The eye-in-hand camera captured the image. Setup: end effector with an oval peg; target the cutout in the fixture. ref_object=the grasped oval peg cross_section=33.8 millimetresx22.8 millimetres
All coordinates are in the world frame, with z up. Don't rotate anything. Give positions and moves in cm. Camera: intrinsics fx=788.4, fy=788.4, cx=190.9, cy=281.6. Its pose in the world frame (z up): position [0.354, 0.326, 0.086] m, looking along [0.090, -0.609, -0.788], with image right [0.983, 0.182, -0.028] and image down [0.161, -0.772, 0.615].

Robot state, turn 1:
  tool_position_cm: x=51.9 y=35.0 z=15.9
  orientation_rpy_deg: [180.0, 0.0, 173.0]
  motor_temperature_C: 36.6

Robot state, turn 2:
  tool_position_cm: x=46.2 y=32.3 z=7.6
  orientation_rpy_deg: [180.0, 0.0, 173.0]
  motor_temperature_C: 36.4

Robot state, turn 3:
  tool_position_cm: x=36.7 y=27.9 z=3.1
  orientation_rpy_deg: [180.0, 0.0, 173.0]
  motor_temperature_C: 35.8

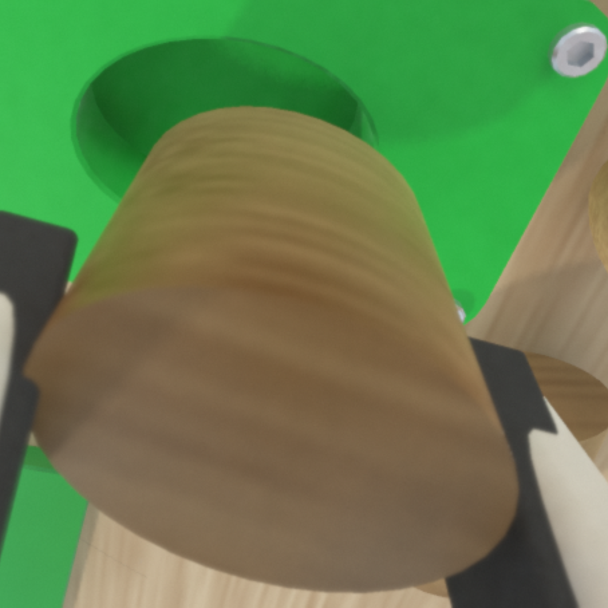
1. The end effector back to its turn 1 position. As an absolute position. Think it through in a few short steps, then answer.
Now at x=36.7 y=27.9 z=3.1
Move by x=15.2 y=7.1 z=12.8
x: 36.7 + 15.2 = 51.9
y: 27.9 + 7.1 = 35.0
z: 3.1 + 12.8 = 15.9
=> x=51.9 y=35.0 z=15.9
